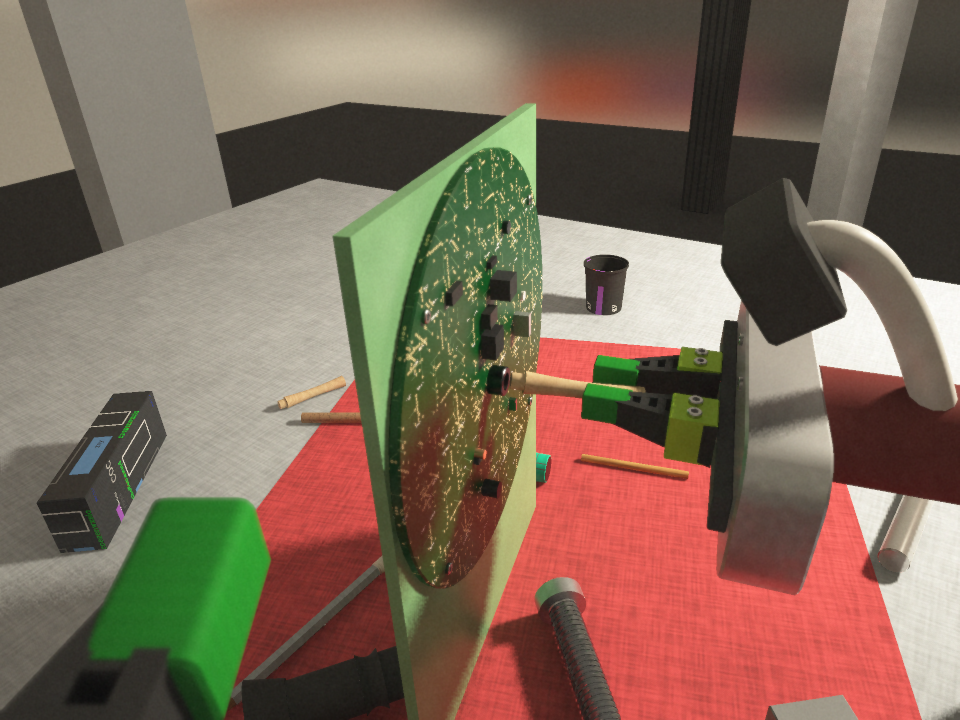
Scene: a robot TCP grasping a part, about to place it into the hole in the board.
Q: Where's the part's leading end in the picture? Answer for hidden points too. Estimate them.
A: (510, 380)
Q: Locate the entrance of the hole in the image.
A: (506, 381)
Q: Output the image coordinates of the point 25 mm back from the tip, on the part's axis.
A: (570, 388)
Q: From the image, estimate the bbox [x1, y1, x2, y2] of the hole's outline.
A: [503, 372, 508, 390]
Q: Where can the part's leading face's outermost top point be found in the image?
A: (511, 372)
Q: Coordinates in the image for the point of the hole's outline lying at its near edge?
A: (504, 381)
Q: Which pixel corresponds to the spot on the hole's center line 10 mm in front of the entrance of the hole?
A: (529, 384)
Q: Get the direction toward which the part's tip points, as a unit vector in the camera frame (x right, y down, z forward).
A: [-0.99, -0.14, -0.08]
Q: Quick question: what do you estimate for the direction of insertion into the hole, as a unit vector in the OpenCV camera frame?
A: [-0.95, -0.13, 0.29]
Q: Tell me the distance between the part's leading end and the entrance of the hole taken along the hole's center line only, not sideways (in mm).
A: 2 mm
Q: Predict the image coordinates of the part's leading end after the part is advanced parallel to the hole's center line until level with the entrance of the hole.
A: (505, 379)
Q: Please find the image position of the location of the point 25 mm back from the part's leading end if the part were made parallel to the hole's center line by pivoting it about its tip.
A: (571, 389)
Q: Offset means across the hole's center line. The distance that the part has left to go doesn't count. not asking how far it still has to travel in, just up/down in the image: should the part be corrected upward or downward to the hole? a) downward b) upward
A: a
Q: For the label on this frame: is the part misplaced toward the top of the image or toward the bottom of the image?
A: Top
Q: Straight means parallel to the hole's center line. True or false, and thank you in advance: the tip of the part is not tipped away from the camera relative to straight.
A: True
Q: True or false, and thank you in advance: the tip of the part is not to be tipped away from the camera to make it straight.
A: False
